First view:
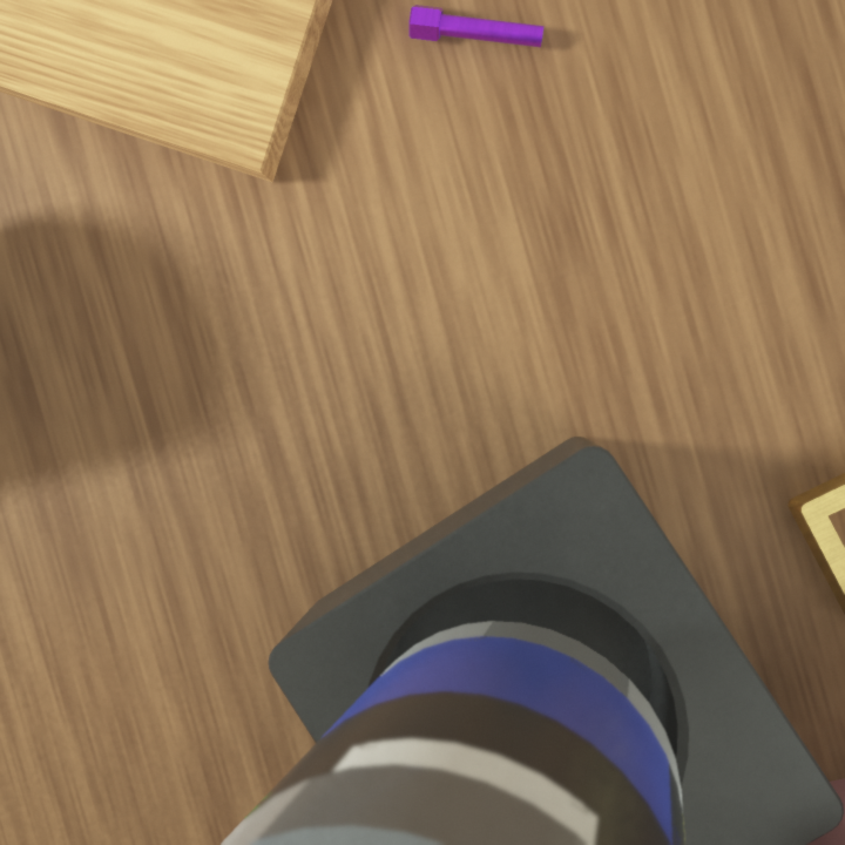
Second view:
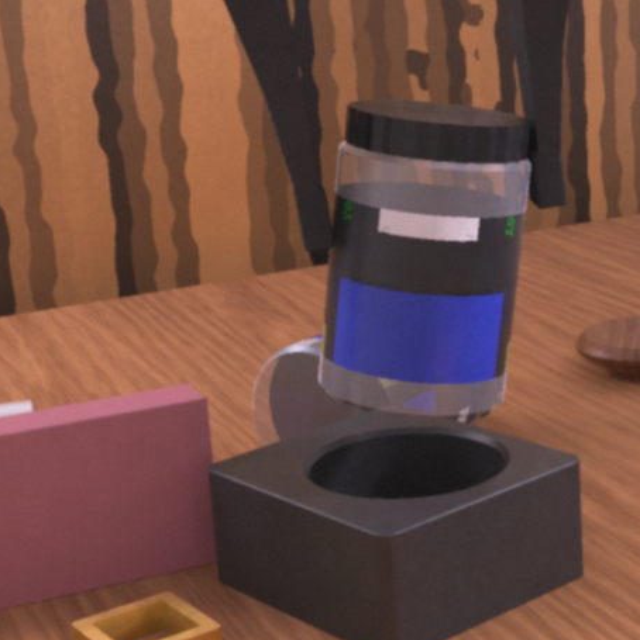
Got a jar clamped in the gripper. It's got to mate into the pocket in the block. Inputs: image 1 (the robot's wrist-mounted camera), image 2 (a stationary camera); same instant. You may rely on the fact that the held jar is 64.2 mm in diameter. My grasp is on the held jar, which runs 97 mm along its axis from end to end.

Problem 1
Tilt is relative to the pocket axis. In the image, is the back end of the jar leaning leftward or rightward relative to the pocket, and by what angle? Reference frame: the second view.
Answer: Rightward, 9°
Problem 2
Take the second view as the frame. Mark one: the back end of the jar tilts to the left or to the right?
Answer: right
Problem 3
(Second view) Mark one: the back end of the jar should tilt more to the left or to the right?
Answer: left
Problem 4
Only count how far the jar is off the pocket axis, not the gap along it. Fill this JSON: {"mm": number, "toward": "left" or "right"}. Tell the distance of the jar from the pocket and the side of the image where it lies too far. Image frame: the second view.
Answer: {"mm": 2.9, "toward": "right"}
